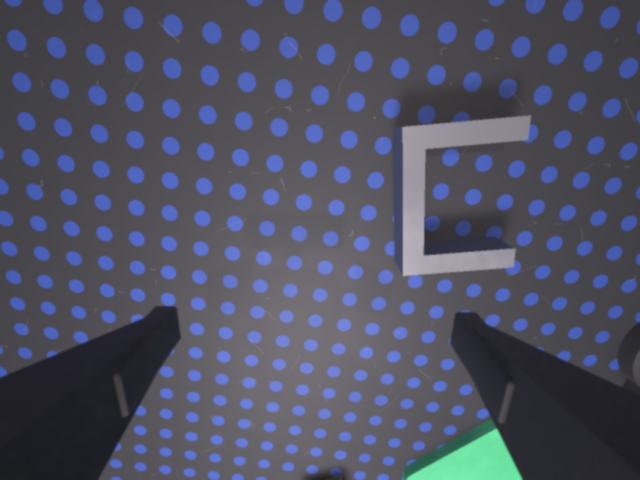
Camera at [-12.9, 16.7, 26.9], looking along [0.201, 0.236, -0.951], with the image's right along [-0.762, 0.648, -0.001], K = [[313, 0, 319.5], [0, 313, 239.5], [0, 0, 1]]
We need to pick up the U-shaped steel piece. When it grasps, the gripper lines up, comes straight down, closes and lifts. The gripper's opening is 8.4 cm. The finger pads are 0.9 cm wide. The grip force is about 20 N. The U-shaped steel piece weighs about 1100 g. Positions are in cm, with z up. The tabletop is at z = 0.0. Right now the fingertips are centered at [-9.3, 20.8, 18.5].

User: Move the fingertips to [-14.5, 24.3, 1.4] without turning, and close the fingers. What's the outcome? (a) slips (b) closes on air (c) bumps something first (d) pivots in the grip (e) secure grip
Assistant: e

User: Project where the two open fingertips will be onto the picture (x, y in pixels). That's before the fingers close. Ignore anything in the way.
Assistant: [342, 198] and [444, 200]

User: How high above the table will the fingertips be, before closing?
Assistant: 1.4 cm

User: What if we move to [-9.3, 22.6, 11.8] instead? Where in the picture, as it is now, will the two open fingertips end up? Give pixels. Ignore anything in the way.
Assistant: [259, 272] and [418, 276]

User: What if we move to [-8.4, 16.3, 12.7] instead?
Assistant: [144, 196] and [329, 200]

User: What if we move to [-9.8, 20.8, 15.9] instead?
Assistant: [217, 277] and [436, 282]

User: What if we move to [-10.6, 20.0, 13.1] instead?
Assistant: [234, 227] and [417, 231]
